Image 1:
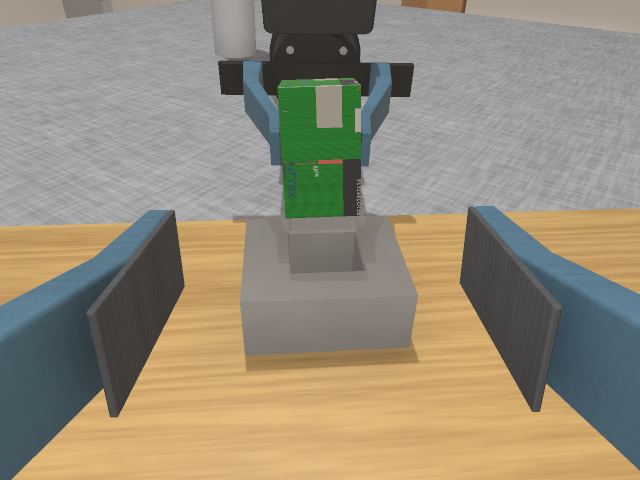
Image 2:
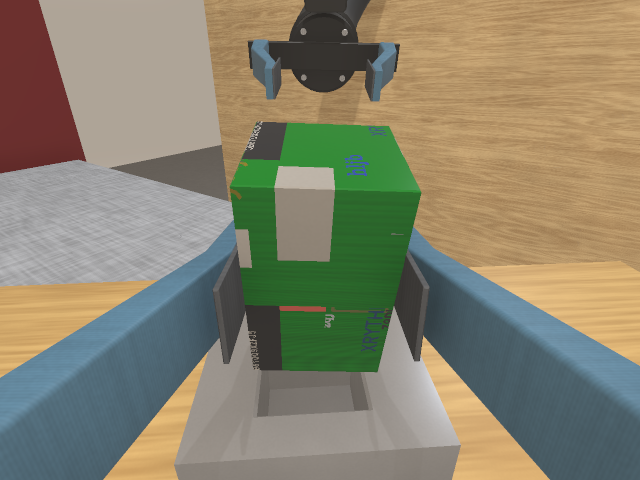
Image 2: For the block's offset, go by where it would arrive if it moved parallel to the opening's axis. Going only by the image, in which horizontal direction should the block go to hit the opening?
Leftward

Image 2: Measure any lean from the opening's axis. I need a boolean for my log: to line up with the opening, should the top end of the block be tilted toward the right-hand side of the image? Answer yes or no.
no

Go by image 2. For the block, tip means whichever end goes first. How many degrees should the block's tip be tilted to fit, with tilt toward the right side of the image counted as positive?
2°

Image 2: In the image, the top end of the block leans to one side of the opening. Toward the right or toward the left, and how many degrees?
Toward the right, 2°

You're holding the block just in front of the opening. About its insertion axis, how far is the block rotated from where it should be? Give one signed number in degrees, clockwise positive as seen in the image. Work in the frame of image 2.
+3°

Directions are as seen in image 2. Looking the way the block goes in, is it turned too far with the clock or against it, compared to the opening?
With it

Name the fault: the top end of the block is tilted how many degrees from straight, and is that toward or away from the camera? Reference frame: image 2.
11 degrees toward the camera

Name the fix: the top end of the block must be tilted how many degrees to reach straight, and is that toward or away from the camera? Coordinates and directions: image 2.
11 degrees away from the camera

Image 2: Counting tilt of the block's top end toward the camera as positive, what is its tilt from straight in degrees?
11°

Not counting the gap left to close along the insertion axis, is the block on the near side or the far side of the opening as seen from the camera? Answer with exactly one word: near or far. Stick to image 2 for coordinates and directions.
near

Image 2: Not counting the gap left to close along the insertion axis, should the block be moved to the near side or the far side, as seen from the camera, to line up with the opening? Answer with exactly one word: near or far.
far
